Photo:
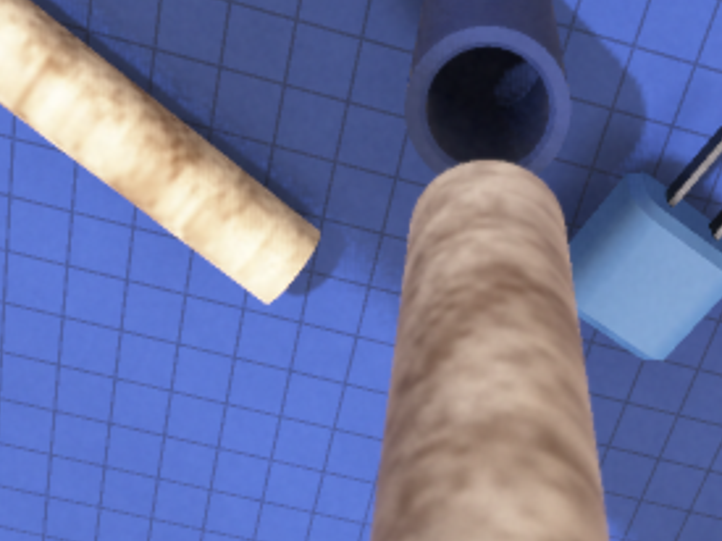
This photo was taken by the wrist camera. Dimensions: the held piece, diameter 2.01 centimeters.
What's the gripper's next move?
It's lined up and straight, so push it straight in.
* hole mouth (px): (487, 111)
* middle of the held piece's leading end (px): (487, 235)
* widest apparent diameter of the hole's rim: 124 px
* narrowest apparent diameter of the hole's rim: 123 px
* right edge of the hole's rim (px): (549, 112)
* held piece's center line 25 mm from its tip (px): (488, 326)
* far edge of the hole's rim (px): (487, 171)
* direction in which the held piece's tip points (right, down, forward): [0.00, -0.57, 0.82]
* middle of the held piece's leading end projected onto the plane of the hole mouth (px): (487, 111)
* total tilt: 0°
